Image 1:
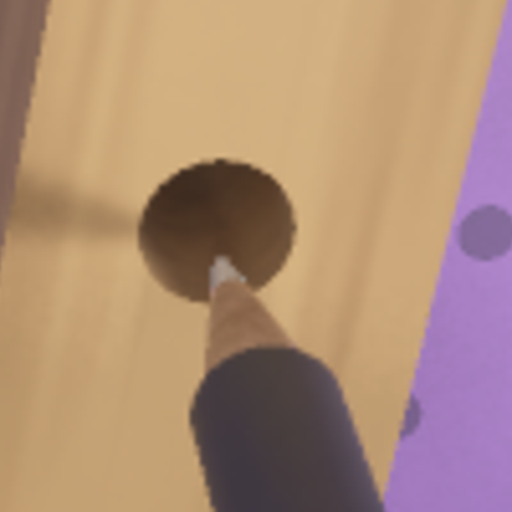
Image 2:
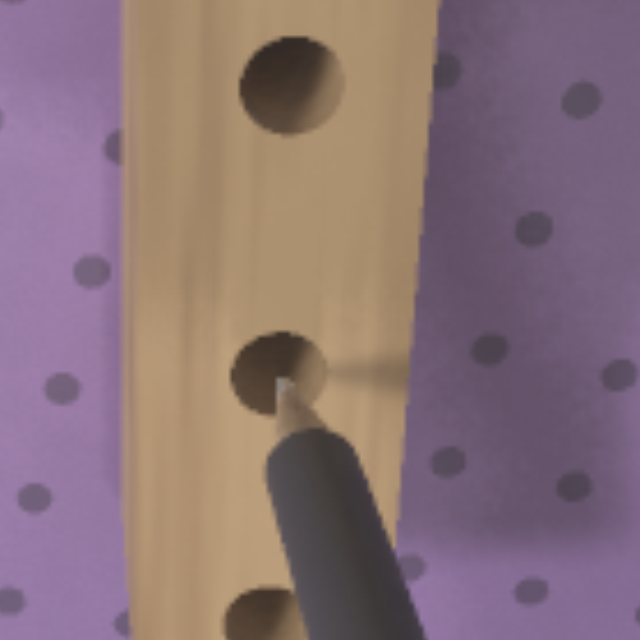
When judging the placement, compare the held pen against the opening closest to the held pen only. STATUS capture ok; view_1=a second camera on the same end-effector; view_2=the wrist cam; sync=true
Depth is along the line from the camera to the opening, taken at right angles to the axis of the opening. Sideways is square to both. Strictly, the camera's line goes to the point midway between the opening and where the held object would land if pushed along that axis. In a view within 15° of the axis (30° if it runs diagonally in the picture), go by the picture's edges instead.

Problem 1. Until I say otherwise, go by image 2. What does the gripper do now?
Swing the held pen's back end 2.2° away from the camera, pivoting on its leading end. Move the held pen 1.0 mm away from the camera. Then guide it straight in.
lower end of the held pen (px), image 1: [221, 263]
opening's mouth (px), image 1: [217, 232]
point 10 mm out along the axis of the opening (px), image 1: [242, 294]
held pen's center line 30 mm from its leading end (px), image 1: [293, 497]
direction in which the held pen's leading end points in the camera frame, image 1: [0.01, -0.37, 0.93]
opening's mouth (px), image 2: [279, 375]
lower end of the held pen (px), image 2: [283, 380]
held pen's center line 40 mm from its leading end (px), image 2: [347, 579]
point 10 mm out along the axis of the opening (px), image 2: [290, 419]
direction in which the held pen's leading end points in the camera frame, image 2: [0.01, -0.37, 0.93]
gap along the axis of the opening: 3.0 mm
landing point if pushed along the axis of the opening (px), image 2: [279, 367]
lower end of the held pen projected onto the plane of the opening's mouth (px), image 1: [213, 245]
